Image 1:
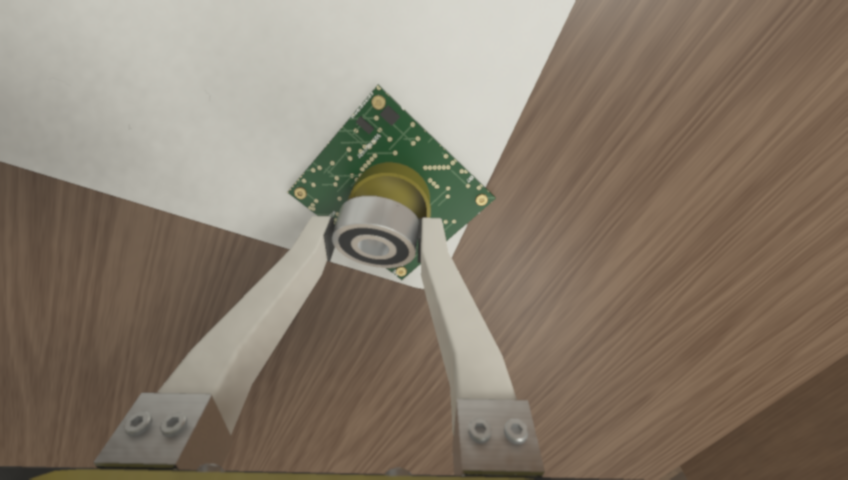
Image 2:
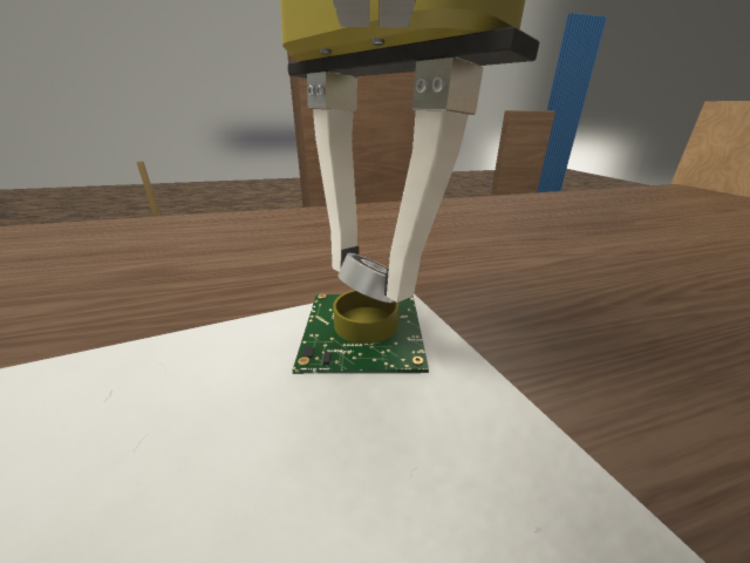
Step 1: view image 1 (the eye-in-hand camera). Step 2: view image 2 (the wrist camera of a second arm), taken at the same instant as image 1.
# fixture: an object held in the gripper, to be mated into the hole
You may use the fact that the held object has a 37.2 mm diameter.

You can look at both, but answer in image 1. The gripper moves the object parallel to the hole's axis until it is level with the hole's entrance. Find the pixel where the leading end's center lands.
(382, 208)
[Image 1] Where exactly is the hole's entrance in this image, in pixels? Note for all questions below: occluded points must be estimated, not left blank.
(388, 212)
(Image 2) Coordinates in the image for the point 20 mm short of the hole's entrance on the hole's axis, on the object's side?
(365, 276)
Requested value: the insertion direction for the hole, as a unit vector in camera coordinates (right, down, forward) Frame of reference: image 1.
[0.01, -0.48, 0.88]
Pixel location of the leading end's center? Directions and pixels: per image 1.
(379, 221)
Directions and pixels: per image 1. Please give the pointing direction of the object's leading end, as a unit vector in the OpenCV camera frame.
[0.13, -0.83, 0.54]
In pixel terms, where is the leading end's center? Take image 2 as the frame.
(366, 287)
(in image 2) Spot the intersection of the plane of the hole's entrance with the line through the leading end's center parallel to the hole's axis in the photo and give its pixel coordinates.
(366, 307)
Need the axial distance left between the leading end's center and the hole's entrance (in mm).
14.2 mm
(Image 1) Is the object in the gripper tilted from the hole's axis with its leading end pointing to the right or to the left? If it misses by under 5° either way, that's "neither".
neither
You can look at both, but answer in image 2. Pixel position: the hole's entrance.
(366, 304)
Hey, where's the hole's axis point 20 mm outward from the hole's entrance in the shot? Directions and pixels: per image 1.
(384, 232)
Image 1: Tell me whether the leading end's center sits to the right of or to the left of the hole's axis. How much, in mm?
left, 3.3 mm
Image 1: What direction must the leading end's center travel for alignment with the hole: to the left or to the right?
right
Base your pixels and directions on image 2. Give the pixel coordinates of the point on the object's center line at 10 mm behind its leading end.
(373, 272)
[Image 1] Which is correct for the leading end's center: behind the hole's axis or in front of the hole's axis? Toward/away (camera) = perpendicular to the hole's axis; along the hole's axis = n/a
in front
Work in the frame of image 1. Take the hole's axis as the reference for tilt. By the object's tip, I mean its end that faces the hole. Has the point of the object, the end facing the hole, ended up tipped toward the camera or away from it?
Toward the camera
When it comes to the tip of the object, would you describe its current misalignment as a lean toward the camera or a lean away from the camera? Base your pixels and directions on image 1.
Toward
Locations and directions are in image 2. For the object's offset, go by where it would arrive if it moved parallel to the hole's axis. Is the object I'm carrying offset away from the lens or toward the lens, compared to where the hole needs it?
It's offset toward the lens.
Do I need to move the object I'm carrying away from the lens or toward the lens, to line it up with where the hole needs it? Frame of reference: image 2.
I need to move it away from the lens.
